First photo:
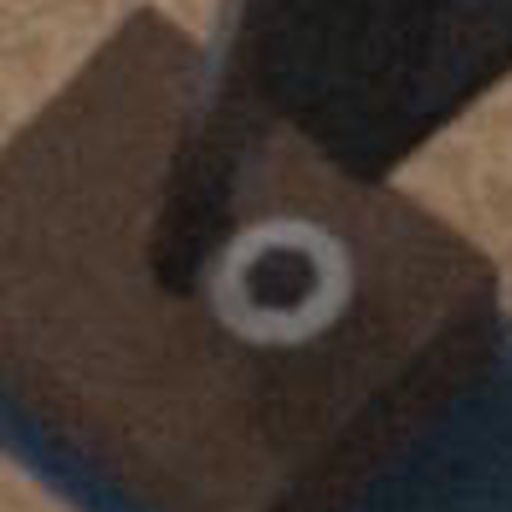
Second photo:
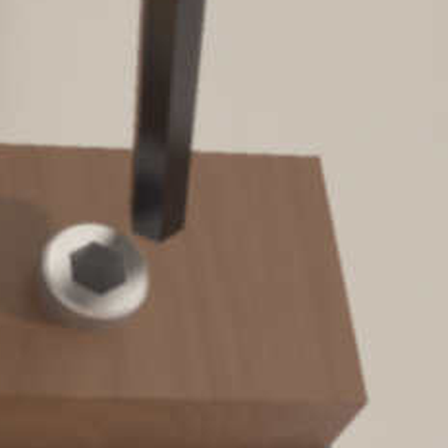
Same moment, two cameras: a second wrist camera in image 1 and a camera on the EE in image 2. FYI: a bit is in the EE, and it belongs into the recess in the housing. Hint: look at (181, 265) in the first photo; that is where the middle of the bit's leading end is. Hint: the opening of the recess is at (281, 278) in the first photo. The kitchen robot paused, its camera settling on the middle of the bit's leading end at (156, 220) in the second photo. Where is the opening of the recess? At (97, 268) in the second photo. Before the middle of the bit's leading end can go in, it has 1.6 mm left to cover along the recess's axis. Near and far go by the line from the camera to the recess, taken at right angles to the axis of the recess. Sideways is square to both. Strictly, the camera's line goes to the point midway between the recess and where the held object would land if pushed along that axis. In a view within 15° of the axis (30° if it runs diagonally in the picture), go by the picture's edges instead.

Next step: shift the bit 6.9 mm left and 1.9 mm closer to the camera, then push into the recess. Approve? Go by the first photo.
Not yet. That move goes the wrong way. Swing the bit's rear end 9° left and 13° farther from the camera, pivoting on its tip. Turn it 3° counterclockwise, as seen from its rear end. Move the bit 6.9 mm right and 1.9 mm closer to the camera. Then push it straight in.
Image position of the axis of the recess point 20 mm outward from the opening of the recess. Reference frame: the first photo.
(261, 138)
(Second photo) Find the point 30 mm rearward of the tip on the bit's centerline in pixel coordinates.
(171, 17)
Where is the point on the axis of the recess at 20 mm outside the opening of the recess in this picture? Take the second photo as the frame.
(167, 142)
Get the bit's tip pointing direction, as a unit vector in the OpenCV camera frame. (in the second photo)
[0.12, 0.42, 0.90]
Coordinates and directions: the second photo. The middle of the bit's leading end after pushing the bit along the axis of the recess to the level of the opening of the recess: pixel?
(150, 229)
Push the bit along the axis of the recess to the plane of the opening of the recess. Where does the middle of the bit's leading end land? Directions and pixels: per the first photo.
(183, 276)
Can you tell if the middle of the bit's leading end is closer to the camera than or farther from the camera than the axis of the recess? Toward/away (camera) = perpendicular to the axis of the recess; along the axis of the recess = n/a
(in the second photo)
Farther
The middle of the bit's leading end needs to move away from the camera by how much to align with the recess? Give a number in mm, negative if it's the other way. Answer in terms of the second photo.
-6.7
